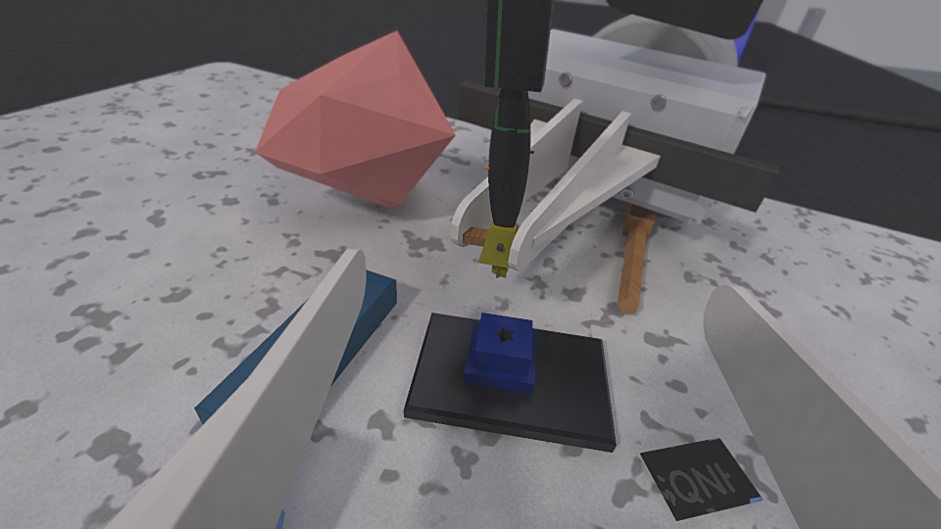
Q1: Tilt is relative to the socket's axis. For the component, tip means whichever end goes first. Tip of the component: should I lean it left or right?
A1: Left.

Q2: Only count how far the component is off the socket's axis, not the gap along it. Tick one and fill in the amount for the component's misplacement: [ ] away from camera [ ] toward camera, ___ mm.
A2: Away from camera, 14.5 mm

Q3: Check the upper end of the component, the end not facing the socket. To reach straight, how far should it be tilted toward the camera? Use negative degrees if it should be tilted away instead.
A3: -1.9°

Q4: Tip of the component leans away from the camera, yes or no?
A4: Yes

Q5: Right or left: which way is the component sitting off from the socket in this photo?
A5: left

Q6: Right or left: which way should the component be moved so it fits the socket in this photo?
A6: right

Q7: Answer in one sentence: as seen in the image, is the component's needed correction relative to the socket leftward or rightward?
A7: Its needed correction is rightward.
